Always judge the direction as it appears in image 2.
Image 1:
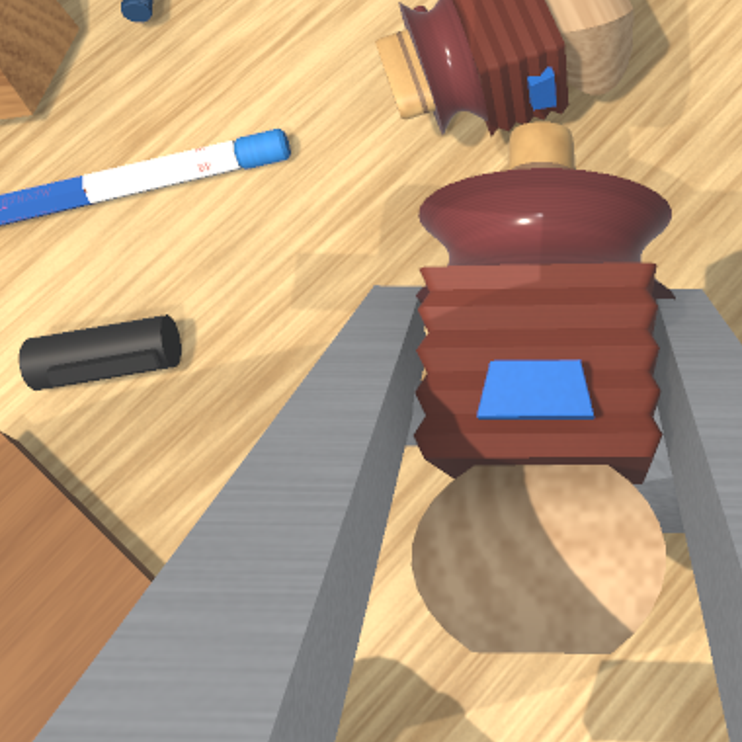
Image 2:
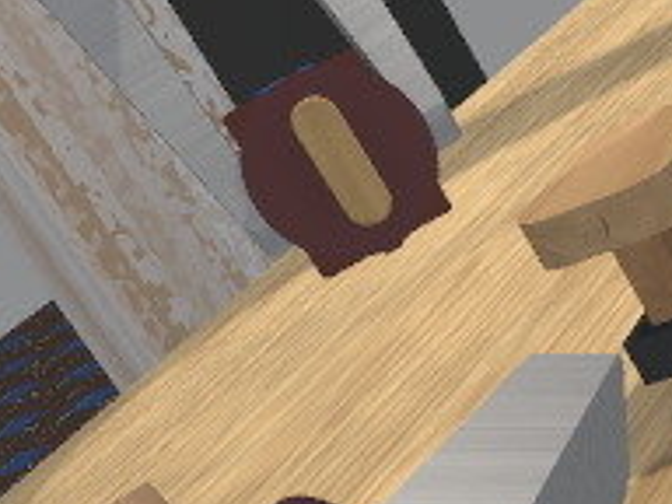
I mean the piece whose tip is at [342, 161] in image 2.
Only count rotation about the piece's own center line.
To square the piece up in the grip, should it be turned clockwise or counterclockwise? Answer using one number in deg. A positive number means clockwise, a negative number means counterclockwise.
-4
